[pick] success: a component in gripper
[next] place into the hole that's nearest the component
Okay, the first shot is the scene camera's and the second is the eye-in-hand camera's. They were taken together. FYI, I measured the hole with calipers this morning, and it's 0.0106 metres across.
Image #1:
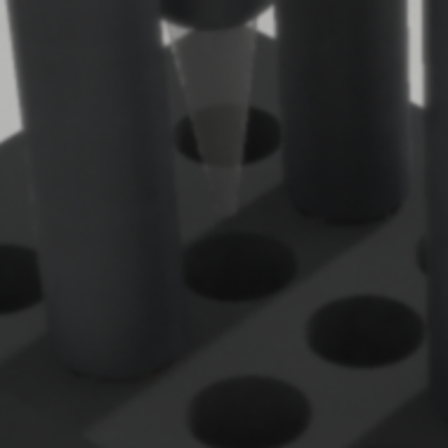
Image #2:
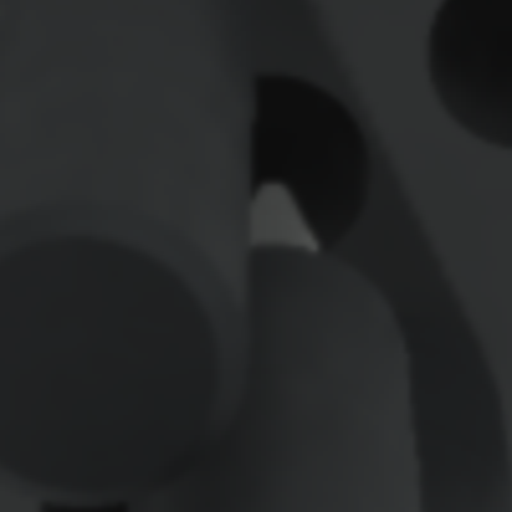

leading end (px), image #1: (226, 211)
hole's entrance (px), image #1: (238, 266)
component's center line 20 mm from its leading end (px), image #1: (211, 14)
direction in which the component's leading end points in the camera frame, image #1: [-0.05, 0.74, 0.67]
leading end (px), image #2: (272, 199)
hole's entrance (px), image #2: (267, 171)
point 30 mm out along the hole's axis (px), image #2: (266, 396)
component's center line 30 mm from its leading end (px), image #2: (273, 435)
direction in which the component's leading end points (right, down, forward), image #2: [0.00, -0.35, 0.94]
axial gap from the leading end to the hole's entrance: 6.0 mm
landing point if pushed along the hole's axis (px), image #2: (272, 159)
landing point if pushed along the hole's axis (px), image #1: (230, 266)
